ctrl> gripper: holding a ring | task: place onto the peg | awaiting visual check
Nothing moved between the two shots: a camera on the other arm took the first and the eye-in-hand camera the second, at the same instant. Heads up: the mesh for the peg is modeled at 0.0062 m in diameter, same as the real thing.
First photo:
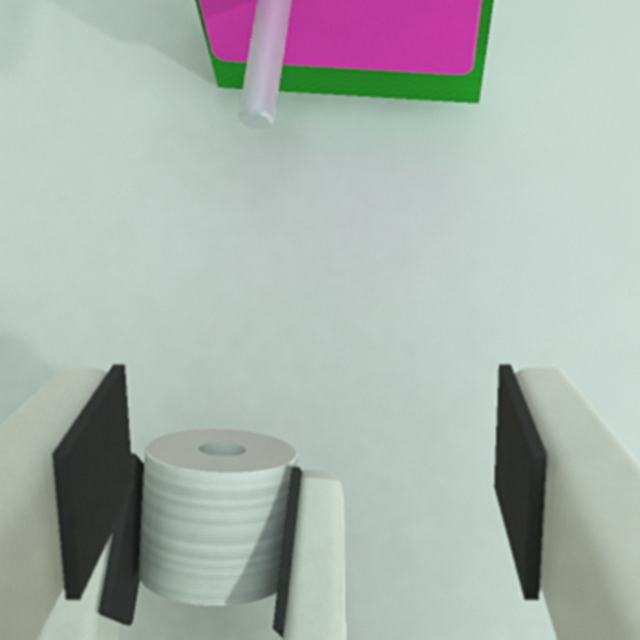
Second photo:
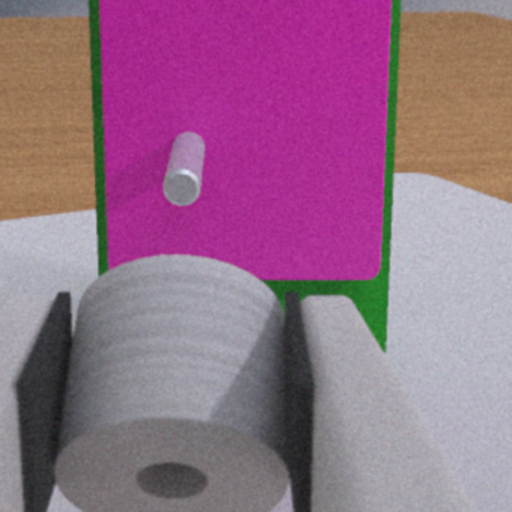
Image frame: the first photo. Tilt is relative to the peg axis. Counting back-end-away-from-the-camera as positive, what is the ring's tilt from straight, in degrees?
30 degrees
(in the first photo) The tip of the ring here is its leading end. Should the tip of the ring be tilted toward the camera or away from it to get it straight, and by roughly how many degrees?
Away from the camera, 30°
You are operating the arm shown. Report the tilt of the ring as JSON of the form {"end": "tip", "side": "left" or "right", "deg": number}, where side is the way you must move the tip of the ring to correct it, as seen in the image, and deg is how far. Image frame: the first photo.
{"end": "tip", "side": "right", "deg": 5}
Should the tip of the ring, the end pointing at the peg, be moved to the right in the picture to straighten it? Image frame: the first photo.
Yes
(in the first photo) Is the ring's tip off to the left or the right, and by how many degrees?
The left, 5°
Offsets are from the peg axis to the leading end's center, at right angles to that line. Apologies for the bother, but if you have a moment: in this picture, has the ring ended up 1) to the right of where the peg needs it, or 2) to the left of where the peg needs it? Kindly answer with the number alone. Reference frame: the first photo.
1
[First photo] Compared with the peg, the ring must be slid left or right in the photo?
Left
